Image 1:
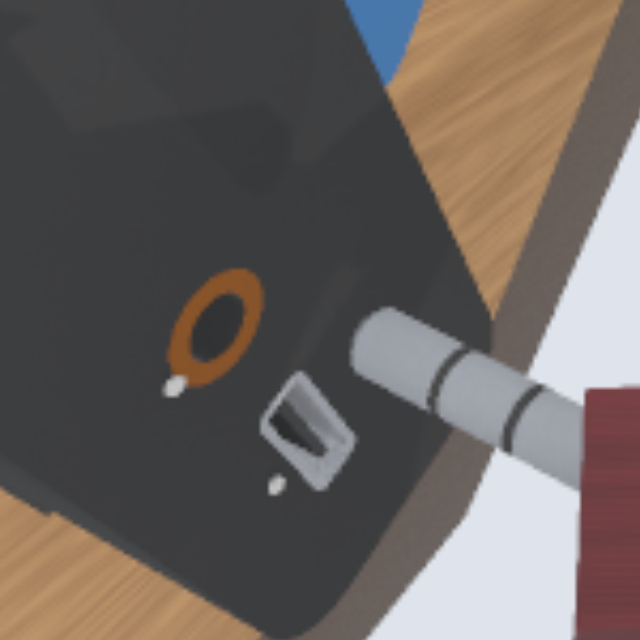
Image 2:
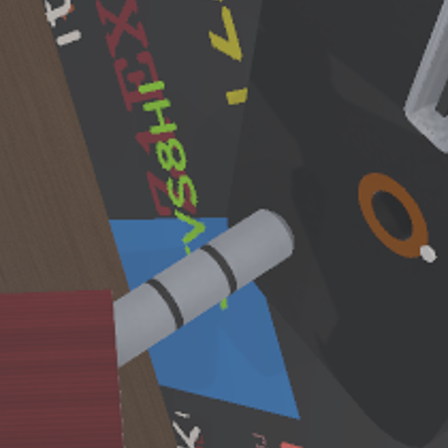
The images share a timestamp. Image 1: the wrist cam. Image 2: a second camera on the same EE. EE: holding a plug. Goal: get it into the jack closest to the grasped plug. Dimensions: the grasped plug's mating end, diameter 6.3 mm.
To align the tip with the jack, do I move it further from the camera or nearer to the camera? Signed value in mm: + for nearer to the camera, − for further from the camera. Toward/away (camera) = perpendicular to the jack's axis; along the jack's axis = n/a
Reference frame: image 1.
1.8

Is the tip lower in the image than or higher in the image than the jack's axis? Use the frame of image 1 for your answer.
Higher

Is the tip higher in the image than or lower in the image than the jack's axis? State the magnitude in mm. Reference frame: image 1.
Higher, 5.1 mm

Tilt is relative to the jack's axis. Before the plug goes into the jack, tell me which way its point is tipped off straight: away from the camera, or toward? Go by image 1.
Away

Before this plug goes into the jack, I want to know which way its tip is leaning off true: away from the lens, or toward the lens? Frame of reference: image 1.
Away from the lens

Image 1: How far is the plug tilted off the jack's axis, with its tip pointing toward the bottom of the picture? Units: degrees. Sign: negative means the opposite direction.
-1
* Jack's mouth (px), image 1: (217, 327)
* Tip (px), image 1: (368, 336)
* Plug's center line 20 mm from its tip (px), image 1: (559, 437)
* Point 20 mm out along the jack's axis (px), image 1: (405, 424)
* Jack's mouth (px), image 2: (392, 215)
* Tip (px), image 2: (280, 228)
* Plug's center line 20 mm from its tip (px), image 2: (140, 318)
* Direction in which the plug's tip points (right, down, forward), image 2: [0.83, -0.50, 0.23]
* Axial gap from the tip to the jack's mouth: 12.1 mm
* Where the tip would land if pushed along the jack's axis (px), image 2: (361, 181)
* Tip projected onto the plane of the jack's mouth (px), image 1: (257, 281)
